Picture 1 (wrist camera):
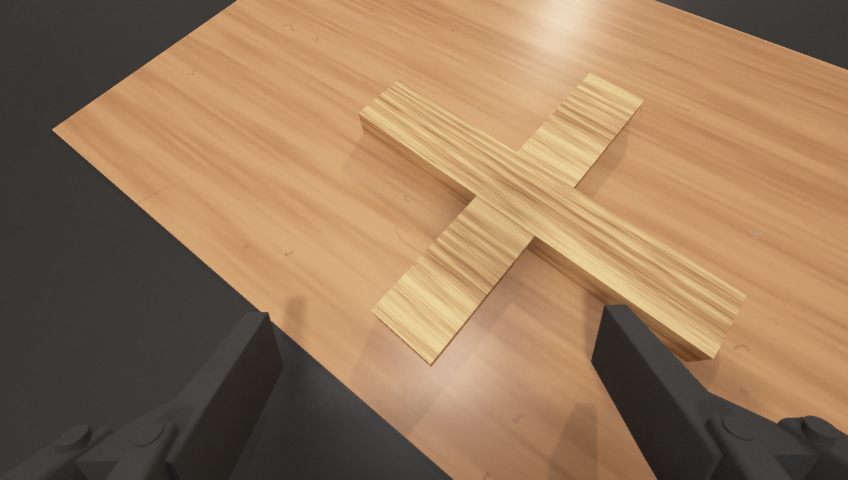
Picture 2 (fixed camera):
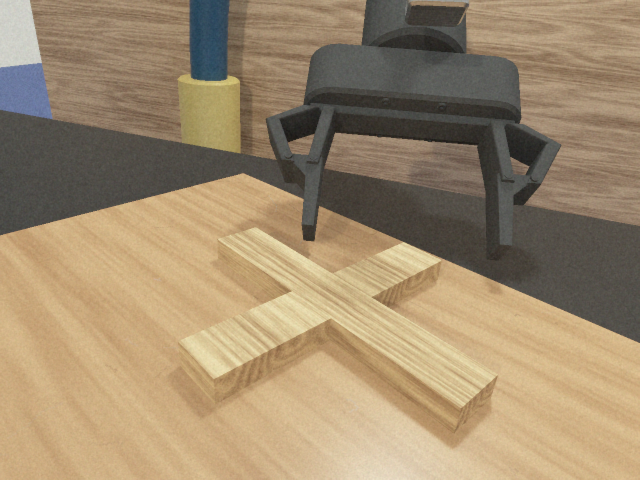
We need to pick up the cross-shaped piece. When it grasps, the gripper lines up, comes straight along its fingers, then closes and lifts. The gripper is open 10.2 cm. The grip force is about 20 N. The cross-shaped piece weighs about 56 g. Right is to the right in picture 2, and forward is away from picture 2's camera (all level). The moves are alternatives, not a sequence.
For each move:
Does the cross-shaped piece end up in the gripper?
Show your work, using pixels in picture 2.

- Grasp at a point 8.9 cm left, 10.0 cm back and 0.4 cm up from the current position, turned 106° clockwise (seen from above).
Open fingertips: [107, 450] and [272, 279]
Their height above the table: 2.0 cm
Way in: a finger hits the cross-shaped piece at [293, 292].
Answer: No.

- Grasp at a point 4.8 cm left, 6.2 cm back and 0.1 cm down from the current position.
Open fingertips: [208, 290] and [432, 315]
Their height above the table: 1.5 cm
Way in: clear.
The fingers overlap it by 1.1 cm from their tips.
They meet a corner or a slope.
That's too steep for friction to hold.
Answer: No.

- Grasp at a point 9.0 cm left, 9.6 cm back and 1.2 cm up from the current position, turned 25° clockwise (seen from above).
Open fingertips: [115, 276] and [325, 376]
Their height above the table: 2.8 cm
Way in: clear.
Between the pads: nothing. They close 0.9 cm to the side of it.
Answer: No.

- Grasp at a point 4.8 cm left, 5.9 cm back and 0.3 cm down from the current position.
Open fingertips: [210, 289] and [430, 313]
Their height above the table: 1.3 cm
Way in: clear.
The fingers overlap it by 1.3 cm from their tips.
They meet a corner or a slope.
That's too steep for friction to hold.
Answer: No.

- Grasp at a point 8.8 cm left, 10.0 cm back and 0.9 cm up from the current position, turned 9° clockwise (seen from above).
Open fingertips: [90, 306] and [347, 364]
Their height above the table: 2.5 cm
Way in: clear.
Between the pads: nothing. They close 0.4 cm to the side of it.
Answer: No.

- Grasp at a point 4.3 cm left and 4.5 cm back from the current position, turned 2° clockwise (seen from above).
Open fingertips: [226, 268] and [434, 293]
Their height above the table: 1.6 cm
Way in: clear.
The fingers overlap it by 0.9 cm from their tips.
They meet a corner or a slope.
That's too steep for friction to hold.
Answer: No.

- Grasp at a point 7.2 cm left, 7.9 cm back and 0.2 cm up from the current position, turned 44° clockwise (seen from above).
Open fingertips: [203, 264] and [344, 390]
Their height above the table: 1.8 cm
Way in: clear.
The fingers overlap it by 0.5 cm from their tips.
Width at the pads: 2.6 cm
Once gripped, the pads press on it head-on.
Weight: about 56 g
Center of mass: [330, 305]
The pads can hold that.
Answer: Yes.

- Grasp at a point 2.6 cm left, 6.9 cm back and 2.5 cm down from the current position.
Open fingertips: [255, 343] and [474, 368]
Their height above the table: -0.9 cm
Way in: a finger hits the cross-shaped piece at [271, 259].
Answer: No.
